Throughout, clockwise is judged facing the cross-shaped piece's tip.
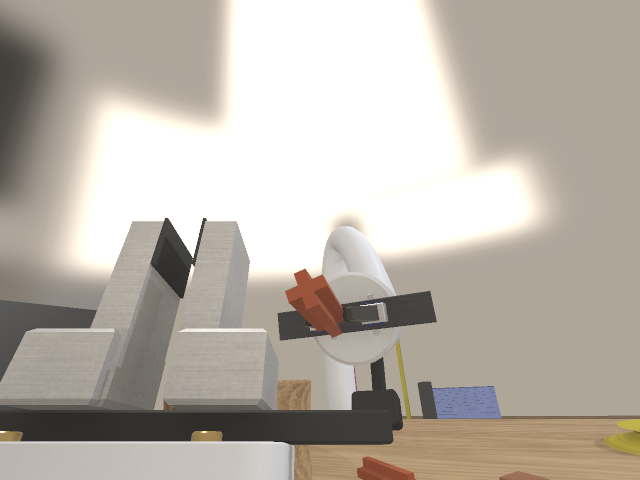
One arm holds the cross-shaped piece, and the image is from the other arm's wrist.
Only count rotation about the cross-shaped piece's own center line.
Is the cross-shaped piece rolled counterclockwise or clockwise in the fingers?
Counterclockwise
